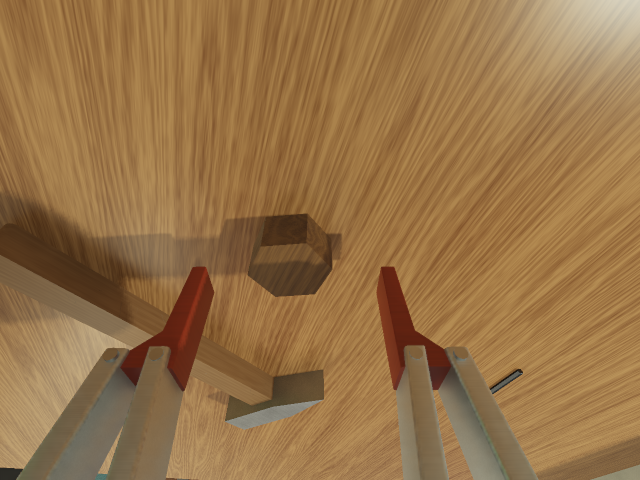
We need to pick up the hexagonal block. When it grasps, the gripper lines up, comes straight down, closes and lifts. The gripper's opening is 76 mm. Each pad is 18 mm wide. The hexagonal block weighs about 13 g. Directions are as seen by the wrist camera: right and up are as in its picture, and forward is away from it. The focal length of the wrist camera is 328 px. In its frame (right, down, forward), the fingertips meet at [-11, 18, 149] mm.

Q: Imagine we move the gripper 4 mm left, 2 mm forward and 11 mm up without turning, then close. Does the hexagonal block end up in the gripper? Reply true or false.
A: true
